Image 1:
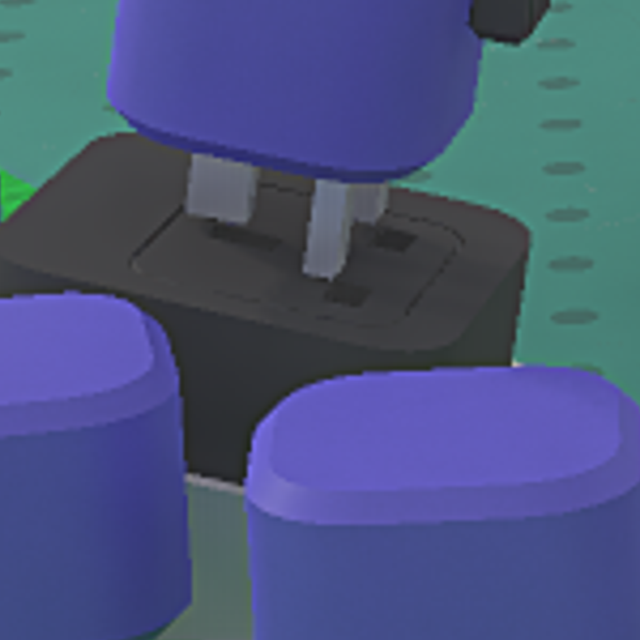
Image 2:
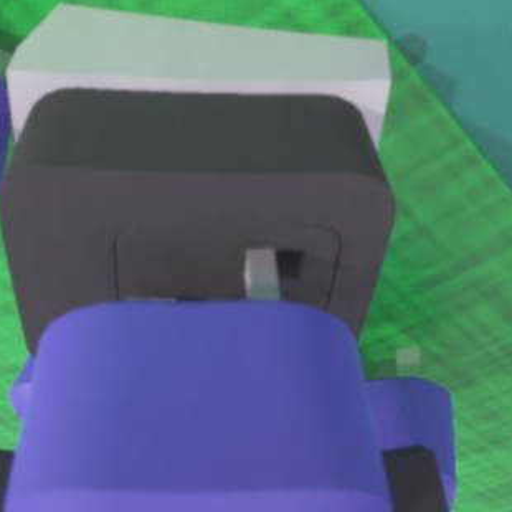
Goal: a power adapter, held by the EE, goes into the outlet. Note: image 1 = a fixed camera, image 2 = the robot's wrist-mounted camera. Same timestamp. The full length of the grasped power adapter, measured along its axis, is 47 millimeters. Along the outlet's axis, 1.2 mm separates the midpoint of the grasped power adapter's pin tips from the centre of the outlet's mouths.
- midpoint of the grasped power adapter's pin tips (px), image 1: (273, 228)
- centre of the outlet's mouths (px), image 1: (300, 250)
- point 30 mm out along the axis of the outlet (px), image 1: (332, 30)
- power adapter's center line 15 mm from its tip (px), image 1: (289, 119)
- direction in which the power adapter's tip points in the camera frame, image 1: [-0.16, 0.96, 0.23]
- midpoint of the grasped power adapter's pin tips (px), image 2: (197, 303)
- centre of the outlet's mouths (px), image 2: (223, 307)
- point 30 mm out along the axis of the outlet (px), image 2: (229, 460)
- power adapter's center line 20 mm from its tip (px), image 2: (197, 403)
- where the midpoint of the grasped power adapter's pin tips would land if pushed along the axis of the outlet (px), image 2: (197, 298)
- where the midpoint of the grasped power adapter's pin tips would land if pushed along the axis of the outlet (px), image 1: (272, 237)
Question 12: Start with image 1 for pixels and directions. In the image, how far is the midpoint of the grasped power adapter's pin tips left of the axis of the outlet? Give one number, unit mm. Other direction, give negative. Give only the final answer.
3.7
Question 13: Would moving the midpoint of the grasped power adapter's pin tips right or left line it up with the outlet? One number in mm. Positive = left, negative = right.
-3.7
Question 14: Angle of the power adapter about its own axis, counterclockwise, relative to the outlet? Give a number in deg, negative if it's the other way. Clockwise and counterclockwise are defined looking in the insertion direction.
1.9
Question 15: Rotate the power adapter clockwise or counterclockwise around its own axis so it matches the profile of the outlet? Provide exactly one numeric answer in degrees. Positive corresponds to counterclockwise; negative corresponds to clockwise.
-1.9
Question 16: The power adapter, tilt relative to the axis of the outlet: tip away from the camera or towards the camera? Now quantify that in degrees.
0.0°
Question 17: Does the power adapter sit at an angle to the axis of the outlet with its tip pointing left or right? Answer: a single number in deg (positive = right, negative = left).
0.0
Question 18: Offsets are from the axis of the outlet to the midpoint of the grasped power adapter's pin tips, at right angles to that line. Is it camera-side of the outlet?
No.
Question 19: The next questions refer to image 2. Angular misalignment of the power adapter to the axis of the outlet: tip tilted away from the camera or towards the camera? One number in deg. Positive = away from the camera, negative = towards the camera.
0.0
